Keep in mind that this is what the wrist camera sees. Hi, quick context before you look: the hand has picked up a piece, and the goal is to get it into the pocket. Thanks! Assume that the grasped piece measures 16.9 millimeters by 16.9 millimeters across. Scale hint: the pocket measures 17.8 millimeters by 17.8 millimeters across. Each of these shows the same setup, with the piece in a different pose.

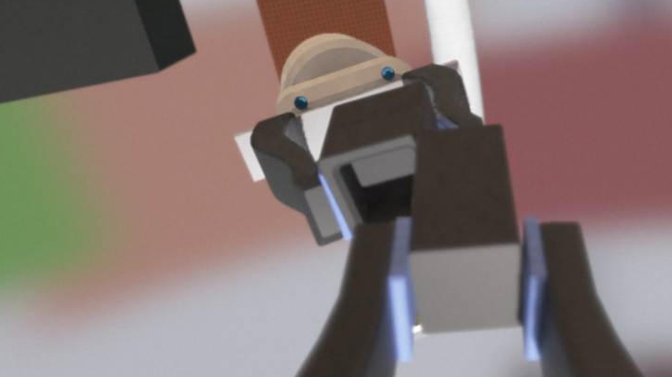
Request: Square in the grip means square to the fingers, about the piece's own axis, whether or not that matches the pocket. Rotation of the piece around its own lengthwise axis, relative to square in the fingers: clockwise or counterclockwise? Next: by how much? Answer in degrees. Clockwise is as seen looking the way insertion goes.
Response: Counterclockwise, 4 degrees
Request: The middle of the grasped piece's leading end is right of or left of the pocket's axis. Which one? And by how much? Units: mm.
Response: Right, 16.0 mm
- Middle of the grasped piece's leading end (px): [463, 164]

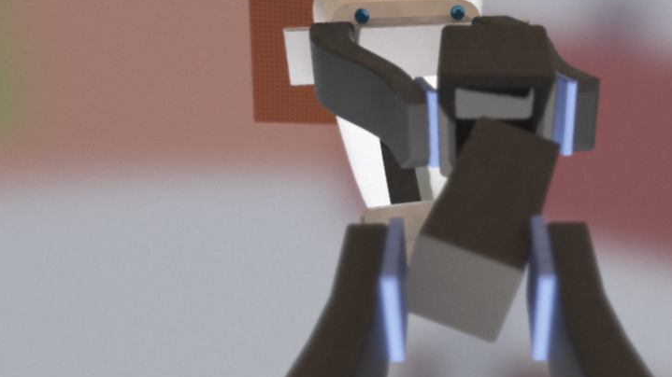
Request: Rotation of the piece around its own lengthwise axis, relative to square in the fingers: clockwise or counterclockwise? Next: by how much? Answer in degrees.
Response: Clockwise, 15 degrees
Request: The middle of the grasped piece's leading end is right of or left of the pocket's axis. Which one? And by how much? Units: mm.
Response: Right, 2.3 mm
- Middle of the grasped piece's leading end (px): [508, 164]

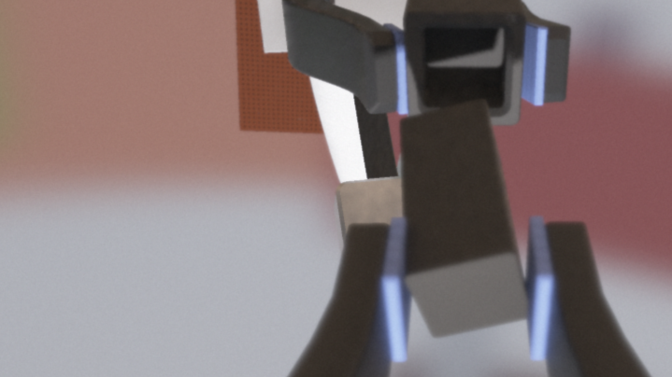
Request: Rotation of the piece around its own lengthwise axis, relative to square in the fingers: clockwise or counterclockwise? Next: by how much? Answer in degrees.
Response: Counterclockwise, 13 degrees
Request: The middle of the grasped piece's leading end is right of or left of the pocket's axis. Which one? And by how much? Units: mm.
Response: Left, 2.3 mm
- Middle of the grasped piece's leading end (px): [452, 143]

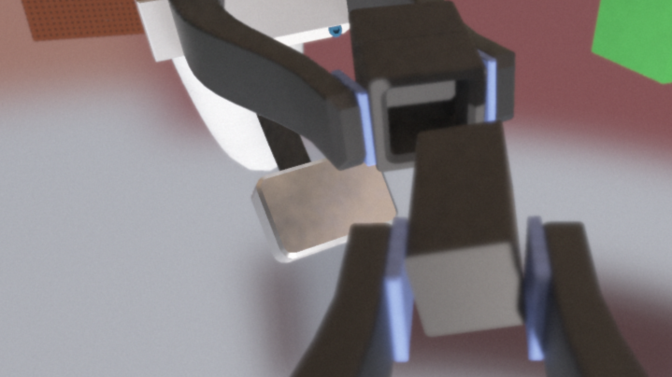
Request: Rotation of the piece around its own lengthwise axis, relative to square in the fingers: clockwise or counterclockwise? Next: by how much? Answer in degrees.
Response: Counterclockwise, 10 degrees
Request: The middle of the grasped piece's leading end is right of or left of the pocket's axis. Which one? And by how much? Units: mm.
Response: Right, 4.1 mm
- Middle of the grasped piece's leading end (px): [466, 163]

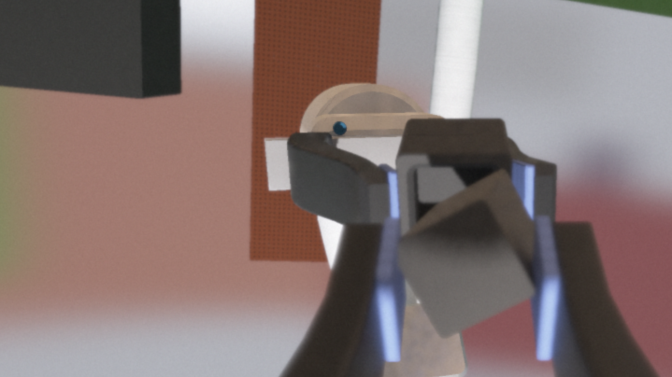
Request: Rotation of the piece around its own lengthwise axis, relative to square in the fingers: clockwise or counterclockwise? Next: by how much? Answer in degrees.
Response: Counterclockwise, 29 degrees
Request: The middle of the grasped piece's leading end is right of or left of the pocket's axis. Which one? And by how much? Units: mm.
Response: Right, 7.1 mm
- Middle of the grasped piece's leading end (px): [488, 221]

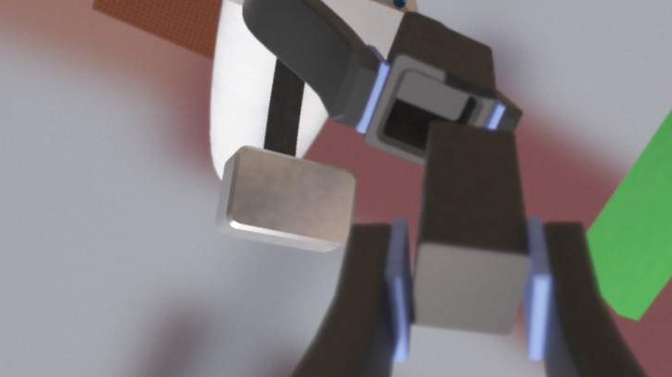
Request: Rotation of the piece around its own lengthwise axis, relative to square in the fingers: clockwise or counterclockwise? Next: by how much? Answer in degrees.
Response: Clockwise, 10 degrees
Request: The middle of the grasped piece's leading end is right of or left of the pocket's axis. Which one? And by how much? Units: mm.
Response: Right, 8.5 mm
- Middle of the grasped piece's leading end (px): [467, 163]

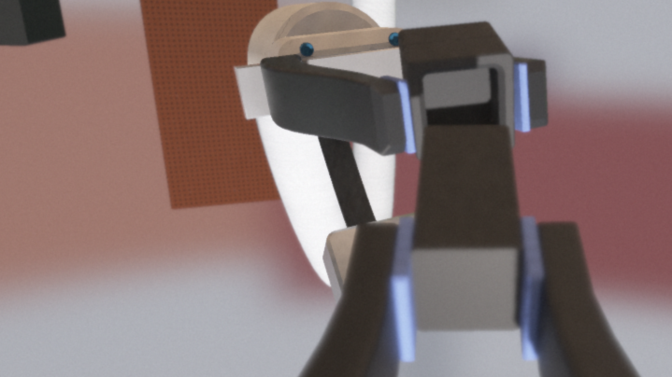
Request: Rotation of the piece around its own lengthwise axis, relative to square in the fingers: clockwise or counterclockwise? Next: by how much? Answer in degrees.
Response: 0 degrees
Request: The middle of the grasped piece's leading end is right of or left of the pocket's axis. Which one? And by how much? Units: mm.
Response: Left, 3.6 mm
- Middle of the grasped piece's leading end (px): [466, 163]

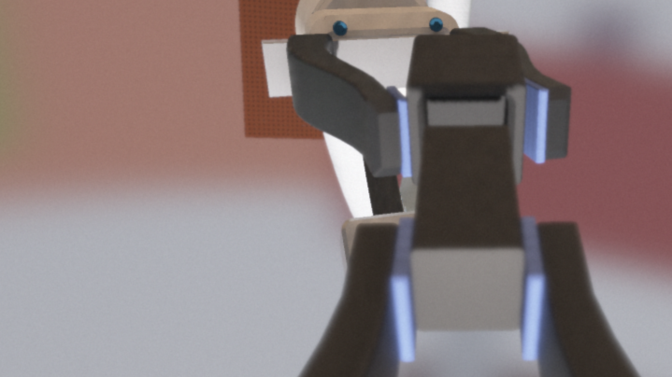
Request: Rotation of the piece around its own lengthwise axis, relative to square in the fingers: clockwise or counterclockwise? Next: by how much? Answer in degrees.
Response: 0 degrees
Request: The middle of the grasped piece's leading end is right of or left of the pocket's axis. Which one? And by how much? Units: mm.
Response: 0.0 mm
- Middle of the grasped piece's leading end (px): [466, 163]
